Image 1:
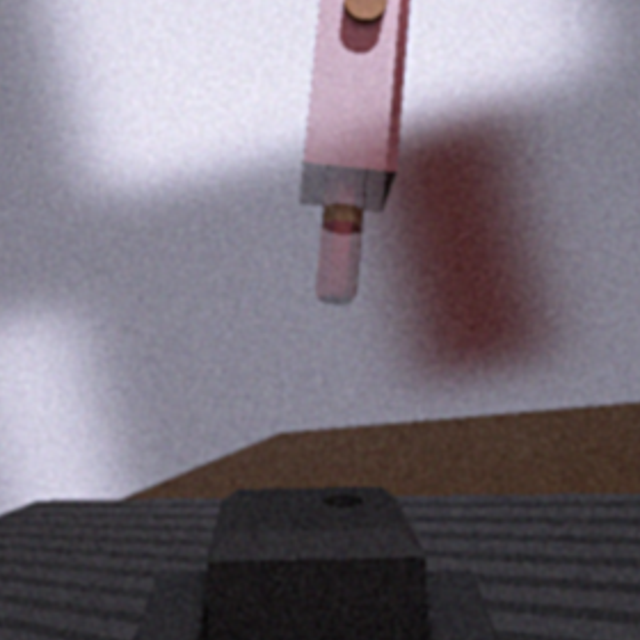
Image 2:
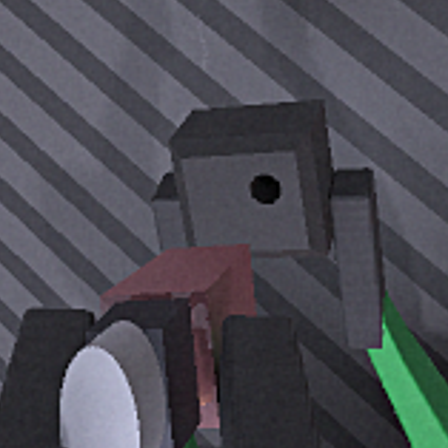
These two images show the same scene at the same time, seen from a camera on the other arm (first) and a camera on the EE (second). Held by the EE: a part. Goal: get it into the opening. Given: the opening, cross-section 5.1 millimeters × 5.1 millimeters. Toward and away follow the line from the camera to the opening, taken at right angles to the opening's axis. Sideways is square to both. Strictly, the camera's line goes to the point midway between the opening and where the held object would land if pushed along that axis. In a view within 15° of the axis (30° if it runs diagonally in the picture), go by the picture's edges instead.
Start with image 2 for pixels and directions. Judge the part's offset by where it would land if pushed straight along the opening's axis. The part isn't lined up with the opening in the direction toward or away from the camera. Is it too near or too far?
Too far
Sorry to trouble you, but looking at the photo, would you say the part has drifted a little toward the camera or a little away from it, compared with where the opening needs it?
away
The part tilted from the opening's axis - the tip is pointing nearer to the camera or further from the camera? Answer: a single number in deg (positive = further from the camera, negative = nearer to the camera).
18
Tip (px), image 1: [335, 300]
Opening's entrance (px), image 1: [342, 500]
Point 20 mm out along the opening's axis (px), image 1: [342, 340]
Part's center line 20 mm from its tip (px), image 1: [349, 140]
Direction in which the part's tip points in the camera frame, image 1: [-0.09, 0.98, -0.17]
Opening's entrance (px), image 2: [265, 189]
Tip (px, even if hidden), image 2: [228, 278]
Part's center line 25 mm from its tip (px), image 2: [197, 315]
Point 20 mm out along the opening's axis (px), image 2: [240, 242]
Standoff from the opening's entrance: 25 mm
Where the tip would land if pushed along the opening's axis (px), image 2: [261, 207]
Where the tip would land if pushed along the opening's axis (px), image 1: [335, 508]
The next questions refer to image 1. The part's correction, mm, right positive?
1 mm
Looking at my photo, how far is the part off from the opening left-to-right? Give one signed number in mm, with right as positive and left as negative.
-1 mm
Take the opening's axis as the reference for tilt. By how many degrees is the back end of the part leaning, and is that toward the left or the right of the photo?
5°, toward the right.
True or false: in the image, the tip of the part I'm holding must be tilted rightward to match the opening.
True
